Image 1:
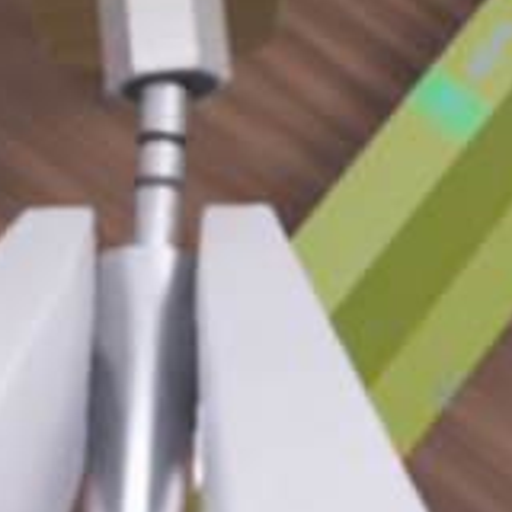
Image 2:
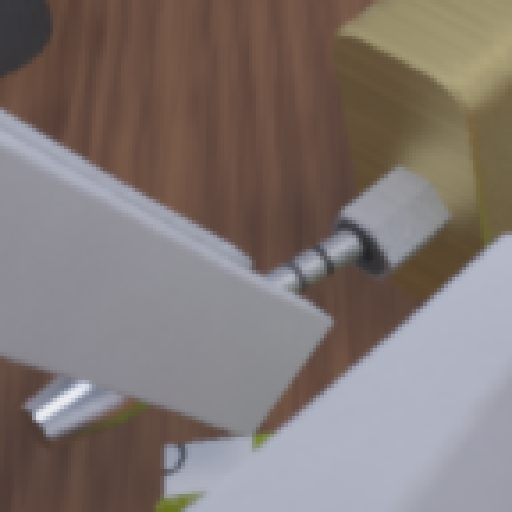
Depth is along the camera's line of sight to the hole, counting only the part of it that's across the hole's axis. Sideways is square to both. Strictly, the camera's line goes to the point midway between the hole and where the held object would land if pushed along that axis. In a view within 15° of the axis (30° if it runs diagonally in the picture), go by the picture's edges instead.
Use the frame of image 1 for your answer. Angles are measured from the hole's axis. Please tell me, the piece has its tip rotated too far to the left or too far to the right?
Too far to the right.
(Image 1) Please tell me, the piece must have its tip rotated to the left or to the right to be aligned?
To the left.
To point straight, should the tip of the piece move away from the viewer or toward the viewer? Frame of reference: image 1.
toward
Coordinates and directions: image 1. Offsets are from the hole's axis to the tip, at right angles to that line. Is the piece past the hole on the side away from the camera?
No
